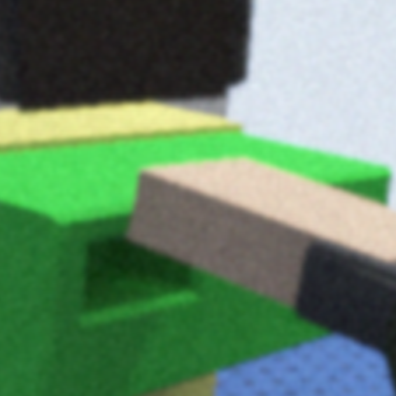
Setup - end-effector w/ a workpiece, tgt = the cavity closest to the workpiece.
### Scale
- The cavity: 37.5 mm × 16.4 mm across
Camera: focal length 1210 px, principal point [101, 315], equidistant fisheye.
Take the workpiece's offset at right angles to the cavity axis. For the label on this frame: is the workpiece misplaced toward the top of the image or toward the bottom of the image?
Top

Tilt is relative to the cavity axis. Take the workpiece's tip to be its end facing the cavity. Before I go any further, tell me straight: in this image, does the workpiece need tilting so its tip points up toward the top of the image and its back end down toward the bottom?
No

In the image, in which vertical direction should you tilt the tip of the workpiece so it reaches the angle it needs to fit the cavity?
Down

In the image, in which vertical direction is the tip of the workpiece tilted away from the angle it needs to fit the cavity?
Up

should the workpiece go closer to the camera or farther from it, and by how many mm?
farther from the camera, 4.1 mm
